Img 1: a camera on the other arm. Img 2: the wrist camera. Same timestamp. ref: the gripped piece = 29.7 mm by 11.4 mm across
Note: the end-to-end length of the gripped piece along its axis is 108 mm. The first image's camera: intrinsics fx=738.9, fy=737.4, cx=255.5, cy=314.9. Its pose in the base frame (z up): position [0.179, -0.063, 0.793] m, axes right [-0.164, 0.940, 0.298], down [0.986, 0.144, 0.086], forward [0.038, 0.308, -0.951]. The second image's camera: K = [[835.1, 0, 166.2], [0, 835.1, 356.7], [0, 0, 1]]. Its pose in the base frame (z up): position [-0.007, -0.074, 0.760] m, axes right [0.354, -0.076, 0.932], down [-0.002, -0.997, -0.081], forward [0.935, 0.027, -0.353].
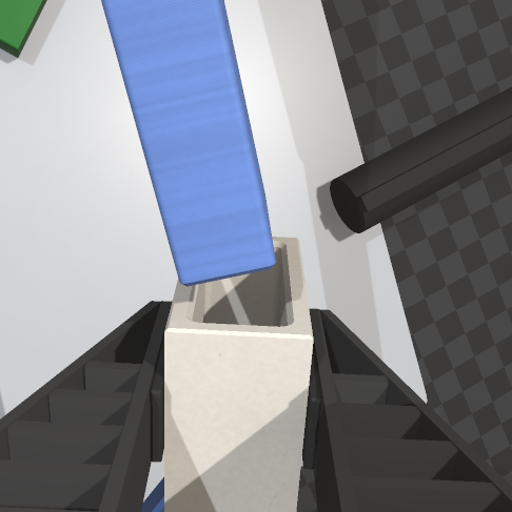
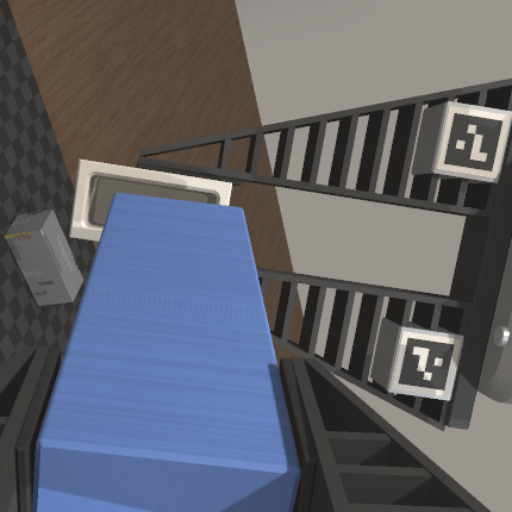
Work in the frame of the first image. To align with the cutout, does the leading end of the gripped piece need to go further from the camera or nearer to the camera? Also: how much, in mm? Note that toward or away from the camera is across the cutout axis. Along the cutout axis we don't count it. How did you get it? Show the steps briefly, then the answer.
Tip at [229, 237], cutout at [242, 276]
Gap along the axis ≈ 8.0 mm
Pushed straight in, it lands at [226, 292]
Its miss has a component of 17.2 px nearer to the camera
Scale that way ≈ 2.78 px/mm
Offset = 17.2 / 2.78 = 6.2 mm
=> Further, 6.2 mm

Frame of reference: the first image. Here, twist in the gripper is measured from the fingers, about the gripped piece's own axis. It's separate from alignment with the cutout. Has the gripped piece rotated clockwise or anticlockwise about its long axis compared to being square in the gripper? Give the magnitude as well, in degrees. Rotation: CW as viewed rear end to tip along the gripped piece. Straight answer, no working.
Clockwise, 4 degrees

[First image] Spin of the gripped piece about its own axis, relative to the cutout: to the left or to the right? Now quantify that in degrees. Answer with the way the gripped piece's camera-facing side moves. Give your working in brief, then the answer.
Across its tip, its midline runs from [192, 245] to [266, 229]
Matched to the cutout, that would run from [192, 245] to [266, 230]
So it's rolled about 2° to the right
=> Right, 2 degrees
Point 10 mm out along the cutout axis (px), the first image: [245, 210]
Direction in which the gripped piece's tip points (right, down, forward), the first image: [0.21, 0.88, 0.42]
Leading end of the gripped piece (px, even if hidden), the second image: [175, 223]
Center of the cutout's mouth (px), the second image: [150, 210]
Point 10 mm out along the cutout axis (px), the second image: [150, 210]
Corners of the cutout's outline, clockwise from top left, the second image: [90, 174], [217, 193], [209, 245], [83, 226]
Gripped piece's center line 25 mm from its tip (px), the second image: [174, 258]
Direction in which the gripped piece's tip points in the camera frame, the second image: [0.02, -0.43, 0.90]
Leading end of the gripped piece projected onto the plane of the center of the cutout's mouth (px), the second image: [175, 222]

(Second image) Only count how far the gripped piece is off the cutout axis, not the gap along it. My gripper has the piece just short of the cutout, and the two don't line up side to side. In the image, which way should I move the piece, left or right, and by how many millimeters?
Left, 5.9 mm

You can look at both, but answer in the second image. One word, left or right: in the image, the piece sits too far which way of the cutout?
right

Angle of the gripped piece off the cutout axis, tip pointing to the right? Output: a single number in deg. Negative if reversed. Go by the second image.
2

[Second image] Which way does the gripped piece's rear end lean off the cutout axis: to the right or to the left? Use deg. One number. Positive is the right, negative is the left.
-2
